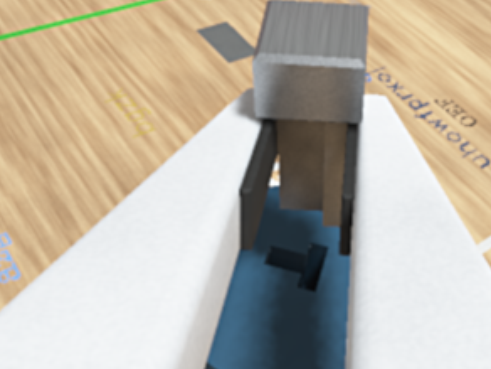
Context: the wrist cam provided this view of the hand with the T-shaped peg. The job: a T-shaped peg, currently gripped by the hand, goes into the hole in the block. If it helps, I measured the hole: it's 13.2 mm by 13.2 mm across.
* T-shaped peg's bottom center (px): (312, 201)
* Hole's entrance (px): (294, 261)
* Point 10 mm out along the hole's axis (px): (299, 233)
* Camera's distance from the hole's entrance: 16.4 cm
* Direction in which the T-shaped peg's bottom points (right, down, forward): [-0.05, 0.75, 0.66]
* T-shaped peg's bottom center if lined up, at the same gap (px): (308, 186)
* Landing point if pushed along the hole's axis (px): (298, 276)
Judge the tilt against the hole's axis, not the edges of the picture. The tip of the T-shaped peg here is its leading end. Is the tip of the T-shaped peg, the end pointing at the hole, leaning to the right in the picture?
Yes
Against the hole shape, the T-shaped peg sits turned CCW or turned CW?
CCW
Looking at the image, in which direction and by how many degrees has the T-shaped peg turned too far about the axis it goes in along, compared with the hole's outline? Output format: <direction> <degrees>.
counterclockwise 9
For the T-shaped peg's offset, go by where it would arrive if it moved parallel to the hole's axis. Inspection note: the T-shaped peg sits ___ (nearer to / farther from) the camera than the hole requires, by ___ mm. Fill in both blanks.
Nearer to, 4 mm
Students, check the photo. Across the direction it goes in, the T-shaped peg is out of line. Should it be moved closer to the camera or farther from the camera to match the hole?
Farther
